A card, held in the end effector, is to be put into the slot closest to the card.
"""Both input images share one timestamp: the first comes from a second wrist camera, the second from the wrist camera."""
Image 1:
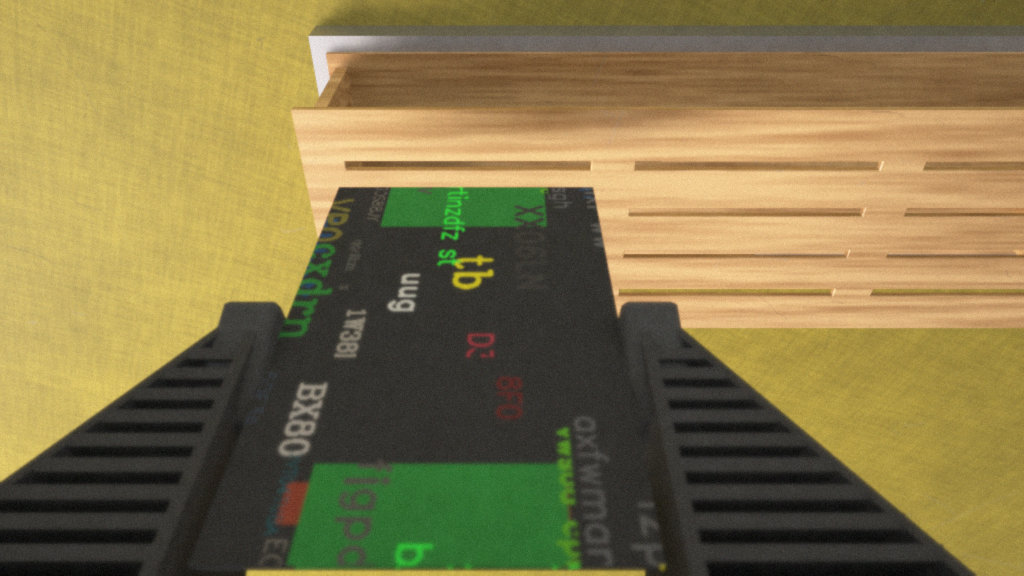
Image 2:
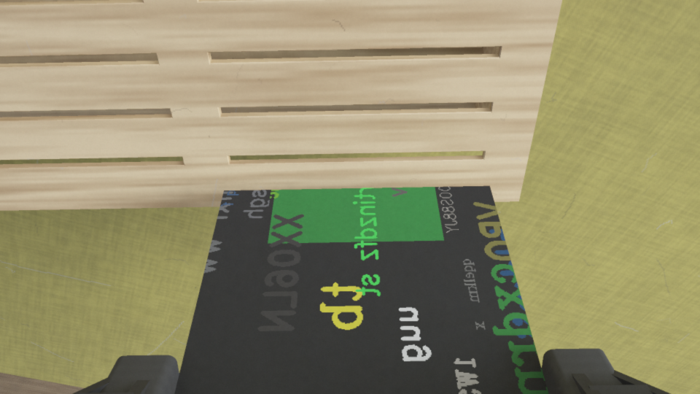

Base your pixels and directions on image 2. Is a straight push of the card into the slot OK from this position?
Yes. It's lined up and straight, so push it straight in.
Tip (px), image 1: (466, 188)
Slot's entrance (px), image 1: (468, 166)
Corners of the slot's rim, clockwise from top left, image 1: (345, 161), (590, 161), (590, 170), (347, 170)
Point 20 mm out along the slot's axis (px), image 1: (463, 213)
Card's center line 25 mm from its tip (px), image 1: (459, 256)
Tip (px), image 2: (356, 189)
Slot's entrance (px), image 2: (356, 158)
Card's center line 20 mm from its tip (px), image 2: (357, 261)
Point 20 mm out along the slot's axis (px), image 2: (357, 220)
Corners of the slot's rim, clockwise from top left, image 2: (228, 156), (483, 151), (482, 159), (230, 164)
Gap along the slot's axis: 10.3 mm
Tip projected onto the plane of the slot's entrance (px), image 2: (356, 158)
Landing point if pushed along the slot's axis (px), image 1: (468, 165)
